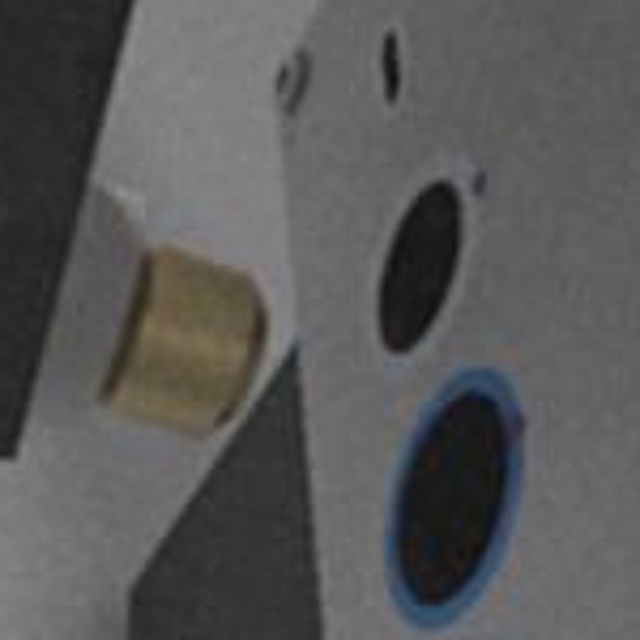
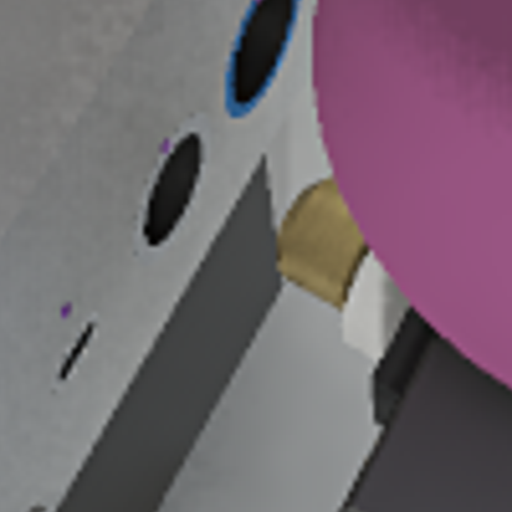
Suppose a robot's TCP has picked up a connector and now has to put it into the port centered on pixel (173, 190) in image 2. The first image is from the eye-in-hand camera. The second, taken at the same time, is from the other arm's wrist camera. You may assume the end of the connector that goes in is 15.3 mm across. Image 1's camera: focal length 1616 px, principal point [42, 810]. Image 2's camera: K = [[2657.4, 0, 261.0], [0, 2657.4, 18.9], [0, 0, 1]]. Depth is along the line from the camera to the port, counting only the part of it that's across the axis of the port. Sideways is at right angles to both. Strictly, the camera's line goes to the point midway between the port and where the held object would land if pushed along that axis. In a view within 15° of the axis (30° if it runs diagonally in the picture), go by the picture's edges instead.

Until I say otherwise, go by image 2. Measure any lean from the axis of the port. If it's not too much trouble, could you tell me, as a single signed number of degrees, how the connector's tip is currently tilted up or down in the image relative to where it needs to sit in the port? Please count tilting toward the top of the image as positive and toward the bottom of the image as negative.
+7°
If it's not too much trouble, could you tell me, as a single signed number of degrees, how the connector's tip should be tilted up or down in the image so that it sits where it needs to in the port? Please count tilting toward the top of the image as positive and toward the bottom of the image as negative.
-7°
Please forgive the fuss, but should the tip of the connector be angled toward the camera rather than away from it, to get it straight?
Yes
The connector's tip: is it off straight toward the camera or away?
Away, by 3°.
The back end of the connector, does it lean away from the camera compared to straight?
No
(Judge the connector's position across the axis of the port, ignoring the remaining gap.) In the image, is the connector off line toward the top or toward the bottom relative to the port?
Toward the top
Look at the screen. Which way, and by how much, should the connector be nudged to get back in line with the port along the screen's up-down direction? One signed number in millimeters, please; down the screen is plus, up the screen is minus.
+2.5 mm
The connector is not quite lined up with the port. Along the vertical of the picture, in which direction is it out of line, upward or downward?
Upward
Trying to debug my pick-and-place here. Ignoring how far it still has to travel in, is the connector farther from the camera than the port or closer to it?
Farther
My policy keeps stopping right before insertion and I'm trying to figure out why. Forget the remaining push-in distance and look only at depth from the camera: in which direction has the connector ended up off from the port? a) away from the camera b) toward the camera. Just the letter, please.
a
